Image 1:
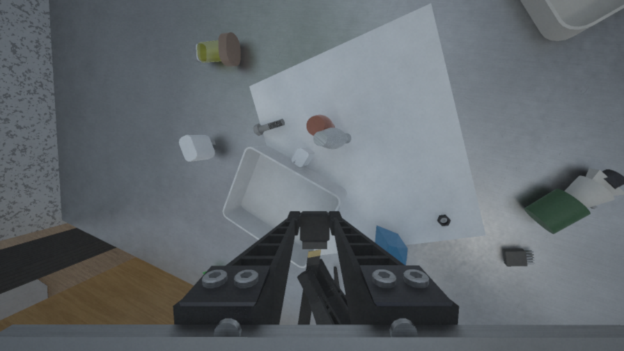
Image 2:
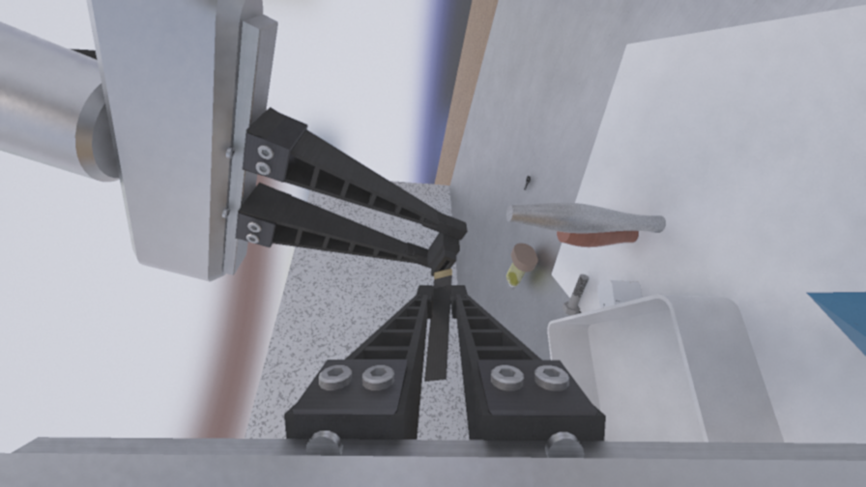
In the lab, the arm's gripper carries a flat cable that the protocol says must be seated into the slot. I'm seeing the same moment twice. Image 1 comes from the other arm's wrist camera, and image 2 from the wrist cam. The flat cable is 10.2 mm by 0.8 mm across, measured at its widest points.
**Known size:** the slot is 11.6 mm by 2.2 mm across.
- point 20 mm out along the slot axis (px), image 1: [314, 275]
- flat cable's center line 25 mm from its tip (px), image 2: [440, 314]
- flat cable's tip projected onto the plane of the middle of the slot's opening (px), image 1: [314, 247]
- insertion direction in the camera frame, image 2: [0.01, -0.66, 0.75]
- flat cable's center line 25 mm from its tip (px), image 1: [309, 285]
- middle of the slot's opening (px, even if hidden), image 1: [314, 247]
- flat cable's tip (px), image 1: [314, 250]
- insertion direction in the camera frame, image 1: [-0.01, -1.00, -0.08]
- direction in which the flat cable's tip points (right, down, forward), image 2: [0.08, -0.75, 0.66]
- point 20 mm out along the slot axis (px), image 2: [443, 297]
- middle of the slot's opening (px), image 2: [443, 268]
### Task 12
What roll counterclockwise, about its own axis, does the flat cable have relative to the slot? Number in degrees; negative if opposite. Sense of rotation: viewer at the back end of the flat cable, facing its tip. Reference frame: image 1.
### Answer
-36
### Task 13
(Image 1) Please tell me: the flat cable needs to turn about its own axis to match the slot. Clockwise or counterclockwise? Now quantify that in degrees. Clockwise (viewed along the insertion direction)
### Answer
36° counterclockwise
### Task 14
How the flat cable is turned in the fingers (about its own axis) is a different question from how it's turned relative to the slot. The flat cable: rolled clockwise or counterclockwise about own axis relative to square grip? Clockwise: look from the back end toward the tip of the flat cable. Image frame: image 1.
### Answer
counterclockwise
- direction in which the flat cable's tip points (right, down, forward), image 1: [0.14, -0.99, -0.08]
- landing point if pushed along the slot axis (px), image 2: [443, 268]
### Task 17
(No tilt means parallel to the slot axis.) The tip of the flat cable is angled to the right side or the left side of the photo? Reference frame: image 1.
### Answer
It is angled to the right side.
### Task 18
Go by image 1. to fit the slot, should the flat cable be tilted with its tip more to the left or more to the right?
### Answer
left
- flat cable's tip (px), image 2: [443, 271]
